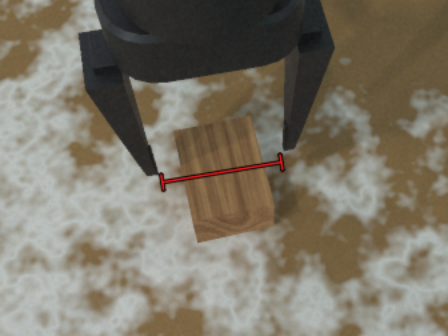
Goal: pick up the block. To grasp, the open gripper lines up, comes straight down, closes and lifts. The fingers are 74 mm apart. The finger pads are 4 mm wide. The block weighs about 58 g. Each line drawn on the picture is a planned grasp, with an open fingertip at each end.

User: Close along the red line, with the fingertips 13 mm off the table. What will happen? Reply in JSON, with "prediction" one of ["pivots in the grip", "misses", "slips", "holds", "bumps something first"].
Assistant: {"prediction": "holds"}
